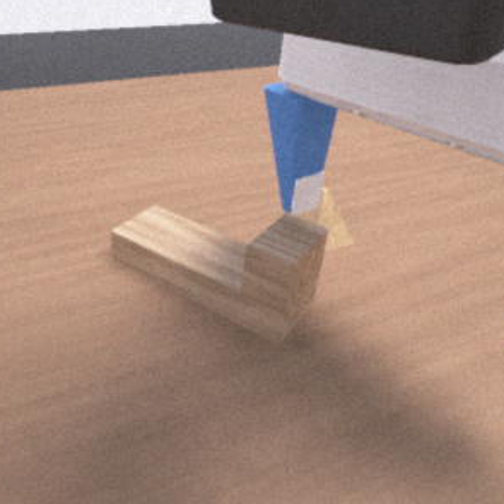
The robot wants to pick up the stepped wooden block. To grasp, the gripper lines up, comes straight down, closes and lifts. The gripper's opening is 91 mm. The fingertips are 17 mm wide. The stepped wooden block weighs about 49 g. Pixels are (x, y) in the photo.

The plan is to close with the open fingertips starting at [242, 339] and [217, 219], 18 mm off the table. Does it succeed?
No
